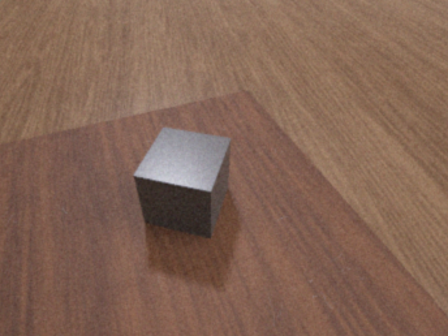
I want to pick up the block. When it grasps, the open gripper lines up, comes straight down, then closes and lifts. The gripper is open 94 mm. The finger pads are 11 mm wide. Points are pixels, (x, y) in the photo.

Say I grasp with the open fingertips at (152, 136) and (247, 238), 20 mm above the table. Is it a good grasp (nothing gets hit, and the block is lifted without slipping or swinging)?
Yes
